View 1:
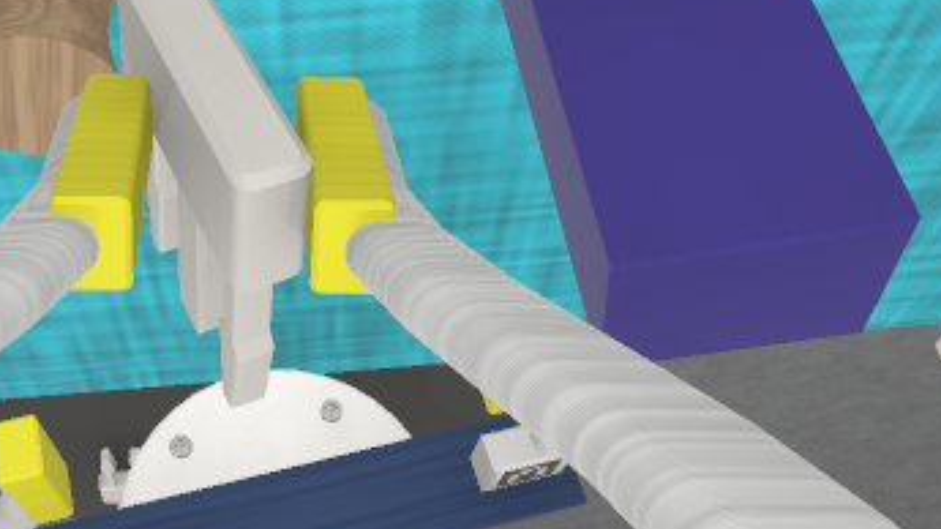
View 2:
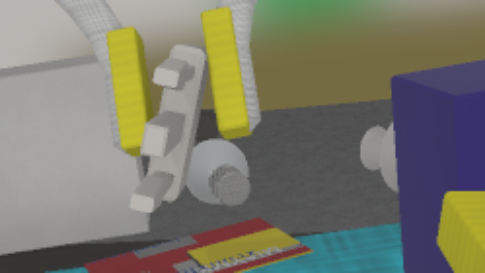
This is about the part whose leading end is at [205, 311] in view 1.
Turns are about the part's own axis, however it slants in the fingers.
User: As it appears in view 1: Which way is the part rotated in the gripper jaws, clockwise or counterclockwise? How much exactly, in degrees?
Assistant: 23° counterclockwise
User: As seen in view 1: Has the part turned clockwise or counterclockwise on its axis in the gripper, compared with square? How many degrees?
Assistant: 23° counterclockwise
